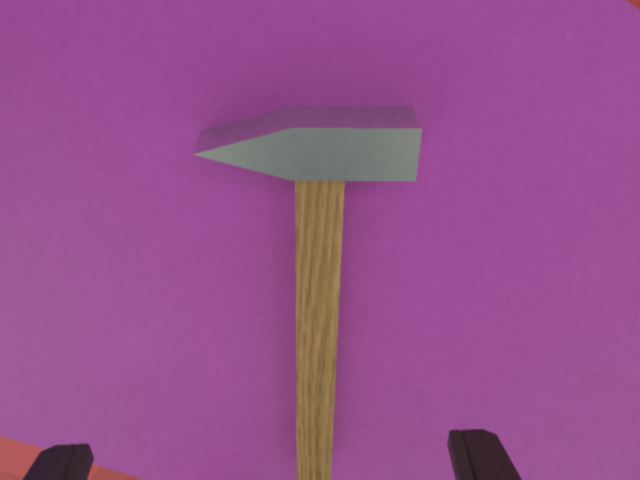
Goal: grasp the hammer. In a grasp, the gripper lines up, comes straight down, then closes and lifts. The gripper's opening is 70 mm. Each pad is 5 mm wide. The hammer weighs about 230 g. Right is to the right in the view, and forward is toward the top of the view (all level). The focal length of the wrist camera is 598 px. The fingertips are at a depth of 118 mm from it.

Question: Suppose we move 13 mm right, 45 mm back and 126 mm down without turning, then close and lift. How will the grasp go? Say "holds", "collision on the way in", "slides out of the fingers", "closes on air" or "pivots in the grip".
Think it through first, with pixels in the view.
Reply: Open fingertips: [235, 258] and [404, 252]
Their height above the table: 8 mm
Way in: clear.
The fingers overlap it by 7 mm from their tips.
Width at the pads: 17 mm
Once gripped, the pads press on it head-on.
Weight: about 230 g
Center of mass: [325, 177], 37 mm horizontally from the middle of where it's gripped
The pads can hold that.
Answer: holds

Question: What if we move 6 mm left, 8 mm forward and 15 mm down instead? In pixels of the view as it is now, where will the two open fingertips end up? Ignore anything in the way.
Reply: [76, 365] and [409, 353]

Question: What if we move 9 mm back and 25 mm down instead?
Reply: [131, 385] and [421, 374]
